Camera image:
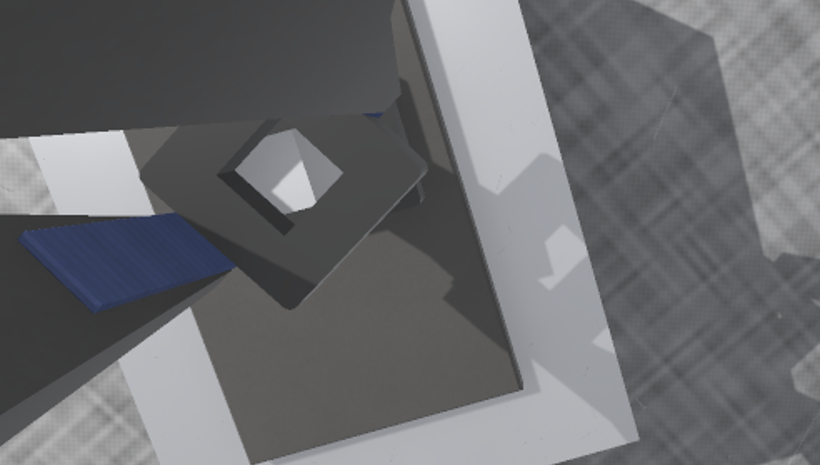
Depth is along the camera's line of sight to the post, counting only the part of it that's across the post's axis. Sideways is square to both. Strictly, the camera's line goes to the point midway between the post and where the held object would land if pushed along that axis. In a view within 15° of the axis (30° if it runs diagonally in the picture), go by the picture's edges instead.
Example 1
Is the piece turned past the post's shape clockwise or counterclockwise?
counterclockwise
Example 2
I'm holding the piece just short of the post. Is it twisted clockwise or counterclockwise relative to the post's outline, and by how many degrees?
Counterclockwise, 31 degrees.
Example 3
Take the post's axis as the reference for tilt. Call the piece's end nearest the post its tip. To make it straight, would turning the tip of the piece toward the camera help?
No
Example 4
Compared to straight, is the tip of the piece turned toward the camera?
Yes
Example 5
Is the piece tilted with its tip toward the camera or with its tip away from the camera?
It's tilted 2° with its tip toward the camera.
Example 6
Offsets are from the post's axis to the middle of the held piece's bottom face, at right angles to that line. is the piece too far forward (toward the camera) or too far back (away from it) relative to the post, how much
too far forward, 5.2 mm
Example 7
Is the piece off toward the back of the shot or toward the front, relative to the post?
Toward the front
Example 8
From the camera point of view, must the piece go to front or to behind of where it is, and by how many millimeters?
To behind, 5.2 mm
